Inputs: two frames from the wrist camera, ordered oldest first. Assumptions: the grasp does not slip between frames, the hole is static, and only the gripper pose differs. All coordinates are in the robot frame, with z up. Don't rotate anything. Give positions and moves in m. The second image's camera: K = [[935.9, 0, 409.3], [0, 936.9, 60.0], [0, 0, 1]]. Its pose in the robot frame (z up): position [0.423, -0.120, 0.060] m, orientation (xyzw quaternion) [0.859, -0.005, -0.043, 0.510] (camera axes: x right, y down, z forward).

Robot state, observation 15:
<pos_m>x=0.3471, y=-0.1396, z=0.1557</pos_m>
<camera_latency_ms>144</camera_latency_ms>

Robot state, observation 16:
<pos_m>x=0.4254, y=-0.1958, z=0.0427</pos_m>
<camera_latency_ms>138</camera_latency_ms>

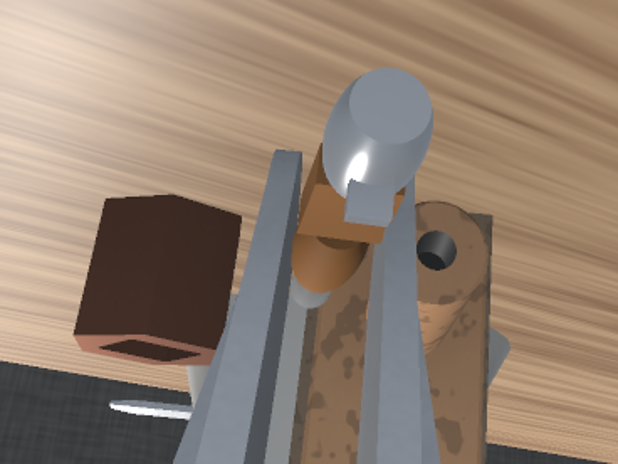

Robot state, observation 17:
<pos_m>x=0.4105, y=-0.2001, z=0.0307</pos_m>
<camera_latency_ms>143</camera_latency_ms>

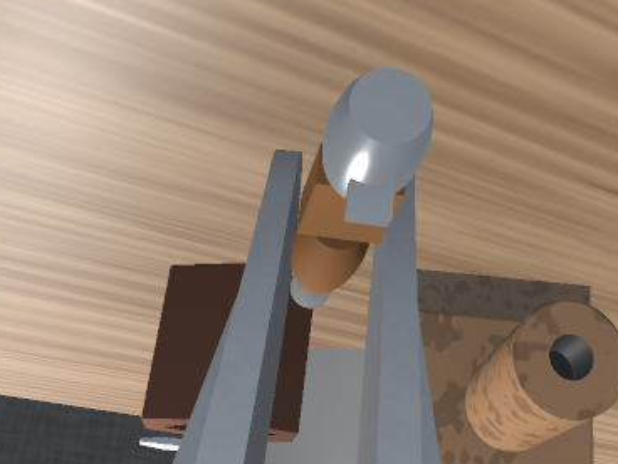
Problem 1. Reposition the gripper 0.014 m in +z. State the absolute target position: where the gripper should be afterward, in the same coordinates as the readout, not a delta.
x=0.4105, y=-0.2001, z=0.0447
